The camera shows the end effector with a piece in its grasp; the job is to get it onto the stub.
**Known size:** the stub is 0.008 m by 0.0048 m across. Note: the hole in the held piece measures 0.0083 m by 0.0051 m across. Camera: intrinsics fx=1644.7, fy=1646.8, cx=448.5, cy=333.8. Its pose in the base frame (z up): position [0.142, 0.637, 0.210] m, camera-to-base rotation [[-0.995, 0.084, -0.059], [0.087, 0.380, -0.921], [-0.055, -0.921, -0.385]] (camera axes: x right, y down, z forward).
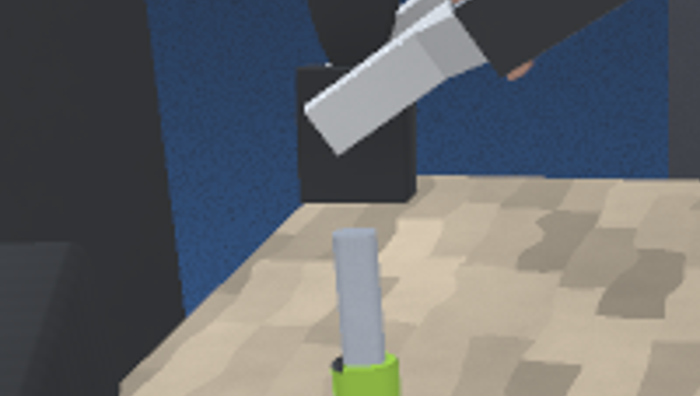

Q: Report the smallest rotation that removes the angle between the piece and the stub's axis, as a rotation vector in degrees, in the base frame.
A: [-11, 3, 0]
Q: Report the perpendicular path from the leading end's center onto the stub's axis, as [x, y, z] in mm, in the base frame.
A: [1.4, -4.9, 0.0]
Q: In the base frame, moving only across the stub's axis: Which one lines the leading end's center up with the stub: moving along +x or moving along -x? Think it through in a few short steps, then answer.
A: Move right ≈ -1.4 mm, along [-1.00, 0.01, 0.00]
Move farther from the camera ≈ 4.9 mm, along [-0.01, -1.00, 0.00]
x: -1.4 × -1.0 + 4.9 × -0.01 = 1.4 mm
Answer: +x
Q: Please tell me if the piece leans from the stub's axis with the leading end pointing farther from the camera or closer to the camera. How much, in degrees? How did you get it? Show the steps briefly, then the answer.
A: If it were straight, the piece would be seen about 72° from end-on
It's seen about 83° from end-on
Its top leans 83 - 72 = 11° farther from the camera, so its leading end points closer to the camera
Answer: Closer, 11 degrees
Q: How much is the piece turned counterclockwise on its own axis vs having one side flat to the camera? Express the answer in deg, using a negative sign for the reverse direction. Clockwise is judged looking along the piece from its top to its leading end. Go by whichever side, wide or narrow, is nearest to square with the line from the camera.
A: -8
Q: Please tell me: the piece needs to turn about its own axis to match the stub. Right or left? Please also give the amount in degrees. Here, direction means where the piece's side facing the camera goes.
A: Right, 4 degrees
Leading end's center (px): [359, 198]
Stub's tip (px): [354, 232]
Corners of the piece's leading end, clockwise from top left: [297, 204], [313, 193], [418, 192], [408, 203]
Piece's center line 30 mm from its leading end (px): [355, 22]
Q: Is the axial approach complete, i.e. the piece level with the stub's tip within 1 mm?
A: No
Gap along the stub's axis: 7.8 mm
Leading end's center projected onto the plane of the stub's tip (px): [362, 240]
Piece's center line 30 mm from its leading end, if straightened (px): [345, 27]
